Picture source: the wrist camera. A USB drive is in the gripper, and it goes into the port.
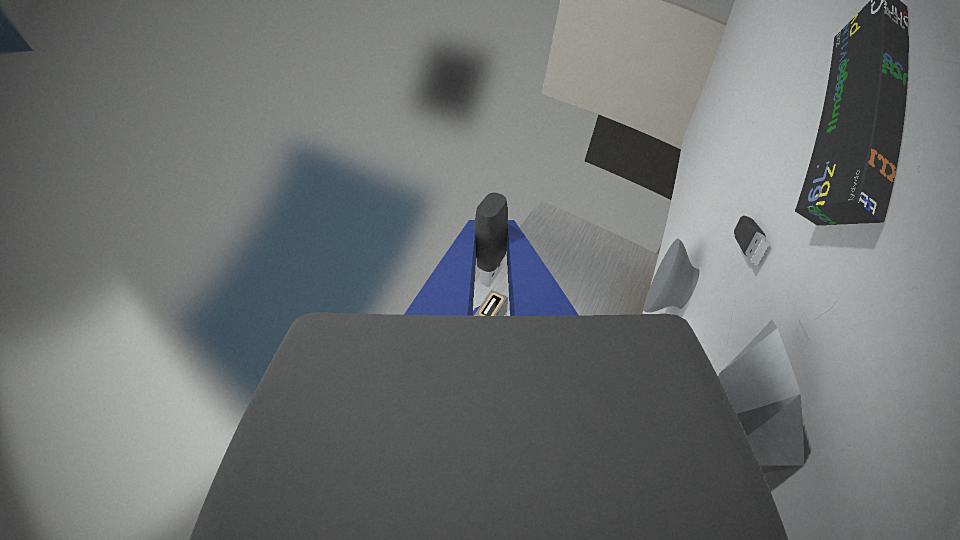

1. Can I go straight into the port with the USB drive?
Yes. It's lined up and straight, so guide it straight in.
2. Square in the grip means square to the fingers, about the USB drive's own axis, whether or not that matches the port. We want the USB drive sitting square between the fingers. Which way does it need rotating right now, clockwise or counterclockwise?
It needs rotating counterclockwise, by 29°.
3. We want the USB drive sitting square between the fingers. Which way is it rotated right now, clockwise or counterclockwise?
Right now it's rotated clockwise, by 29°.
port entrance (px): (491, 305)
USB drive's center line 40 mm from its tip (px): (491, 209)
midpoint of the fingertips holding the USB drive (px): (491, 234)
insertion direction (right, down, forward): [0.01, 0.58, 0.82]
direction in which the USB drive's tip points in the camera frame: [0.01, 0.58, 0.82]
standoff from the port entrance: 0.0257 m
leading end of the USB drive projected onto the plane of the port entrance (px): (491, 306)
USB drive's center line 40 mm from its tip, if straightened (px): (491, 209)
